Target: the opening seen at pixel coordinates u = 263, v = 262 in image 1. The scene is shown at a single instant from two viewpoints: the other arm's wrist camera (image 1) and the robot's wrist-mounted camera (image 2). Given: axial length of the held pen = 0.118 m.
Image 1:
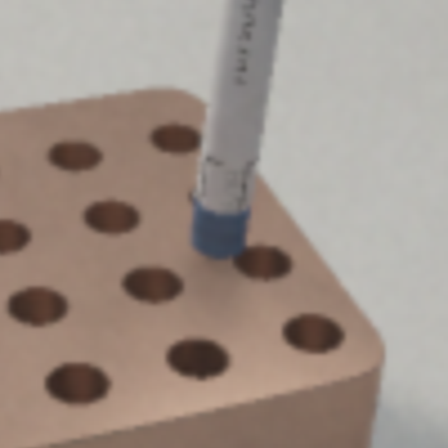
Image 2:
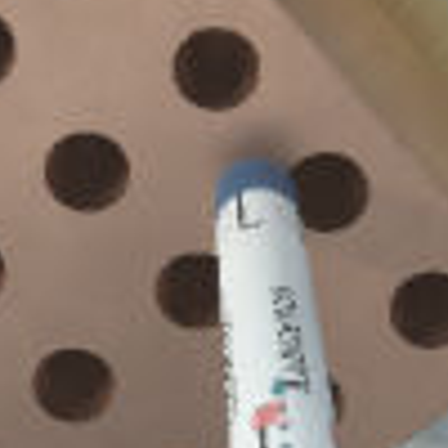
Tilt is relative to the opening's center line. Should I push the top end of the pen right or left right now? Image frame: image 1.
Left

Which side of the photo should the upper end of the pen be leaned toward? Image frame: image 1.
The left.

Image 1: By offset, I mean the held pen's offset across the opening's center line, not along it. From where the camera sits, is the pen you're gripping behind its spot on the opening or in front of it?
Behind

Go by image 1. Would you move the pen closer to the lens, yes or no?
Yes

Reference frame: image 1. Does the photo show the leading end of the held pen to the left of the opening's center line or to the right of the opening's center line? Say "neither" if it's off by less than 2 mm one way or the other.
Left

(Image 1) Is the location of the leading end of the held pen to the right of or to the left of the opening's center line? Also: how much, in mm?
Left, 9 mm
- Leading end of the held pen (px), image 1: (216, 245)
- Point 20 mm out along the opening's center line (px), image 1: (271, 177)
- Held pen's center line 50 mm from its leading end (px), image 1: (249, 25)
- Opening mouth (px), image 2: (326, 192)
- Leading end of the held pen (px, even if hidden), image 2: (255, 193)
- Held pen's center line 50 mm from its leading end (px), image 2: (275, 366)
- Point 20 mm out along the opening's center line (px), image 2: (330, 252)
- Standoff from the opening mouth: 1 mm
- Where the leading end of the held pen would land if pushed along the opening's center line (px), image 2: (255, 190)
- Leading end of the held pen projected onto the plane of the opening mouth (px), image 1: (216, 250)
